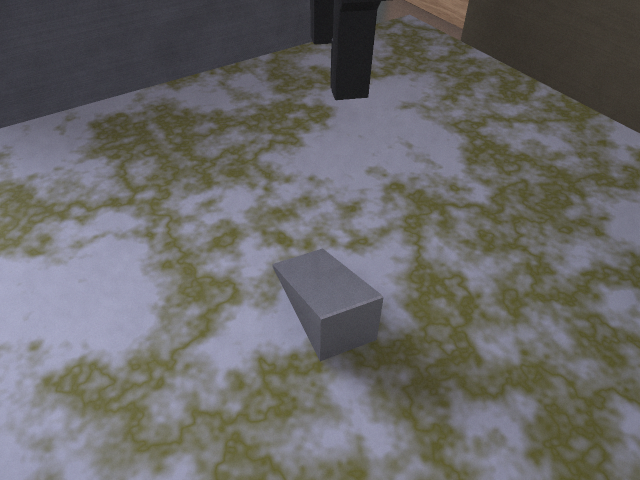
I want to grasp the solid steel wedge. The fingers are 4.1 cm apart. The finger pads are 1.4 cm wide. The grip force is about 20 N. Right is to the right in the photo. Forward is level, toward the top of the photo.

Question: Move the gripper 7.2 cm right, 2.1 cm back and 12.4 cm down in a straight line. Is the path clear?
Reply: Yes.
